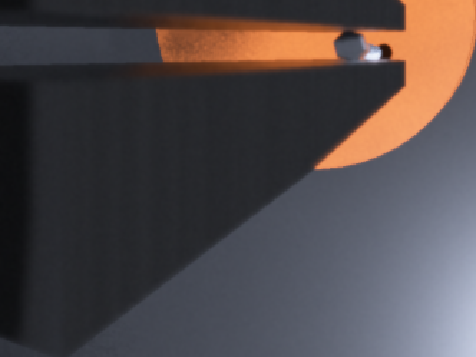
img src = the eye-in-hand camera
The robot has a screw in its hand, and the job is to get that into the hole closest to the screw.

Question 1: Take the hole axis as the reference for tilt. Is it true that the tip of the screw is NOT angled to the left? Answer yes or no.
no
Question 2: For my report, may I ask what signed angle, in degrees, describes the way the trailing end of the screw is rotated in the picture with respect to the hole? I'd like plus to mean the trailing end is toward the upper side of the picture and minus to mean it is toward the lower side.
+4.1°
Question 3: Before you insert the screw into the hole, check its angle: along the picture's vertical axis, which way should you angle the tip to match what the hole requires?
Up
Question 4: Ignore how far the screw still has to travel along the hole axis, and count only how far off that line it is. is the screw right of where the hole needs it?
yes
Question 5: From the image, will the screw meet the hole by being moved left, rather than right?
Yes
